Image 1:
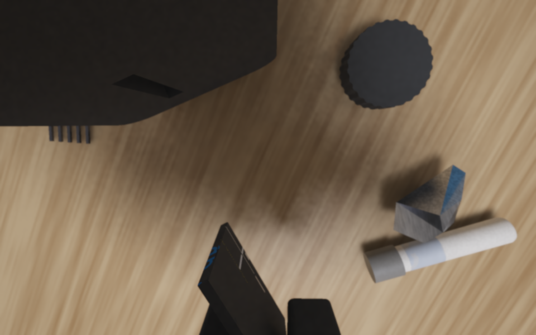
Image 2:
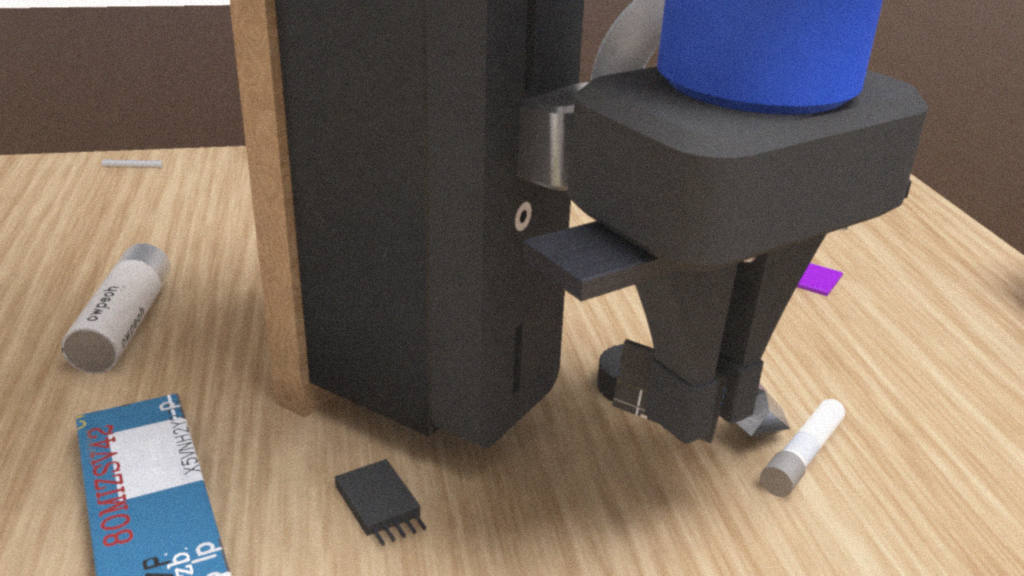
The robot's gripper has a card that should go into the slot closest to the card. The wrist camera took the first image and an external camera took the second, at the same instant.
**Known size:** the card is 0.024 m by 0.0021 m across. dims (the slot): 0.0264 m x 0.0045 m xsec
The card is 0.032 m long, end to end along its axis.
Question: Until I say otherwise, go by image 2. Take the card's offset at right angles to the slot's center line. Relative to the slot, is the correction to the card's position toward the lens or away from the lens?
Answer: Away from the lens
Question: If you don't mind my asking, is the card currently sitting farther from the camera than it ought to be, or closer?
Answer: closer
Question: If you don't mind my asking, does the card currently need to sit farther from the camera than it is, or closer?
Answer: farther
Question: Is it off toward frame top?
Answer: Yes
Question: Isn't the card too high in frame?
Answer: Yes
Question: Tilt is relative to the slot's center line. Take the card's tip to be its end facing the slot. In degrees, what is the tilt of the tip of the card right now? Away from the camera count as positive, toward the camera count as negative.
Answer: -6°
